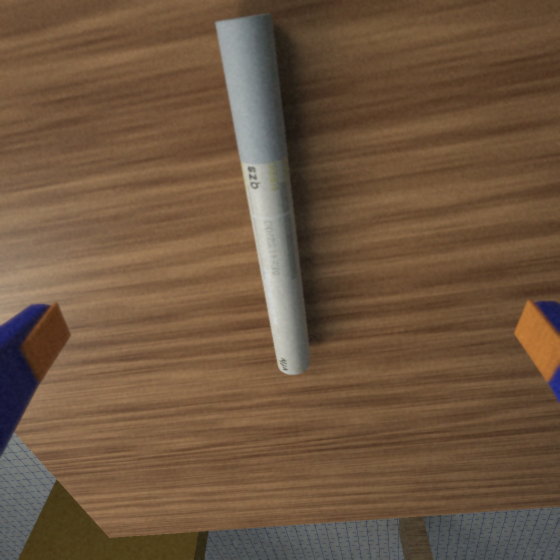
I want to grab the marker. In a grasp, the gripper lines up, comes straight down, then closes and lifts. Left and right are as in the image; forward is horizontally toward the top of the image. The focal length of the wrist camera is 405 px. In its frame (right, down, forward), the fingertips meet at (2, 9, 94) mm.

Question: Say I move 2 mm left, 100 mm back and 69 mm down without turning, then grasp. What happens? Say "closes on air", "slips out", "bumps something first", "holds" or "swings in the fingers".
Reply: closes on air

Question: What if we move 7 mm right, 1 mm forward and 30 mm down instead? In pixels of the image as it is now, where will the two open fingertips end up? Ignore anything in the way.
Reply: (131, 251) and (495, 247)
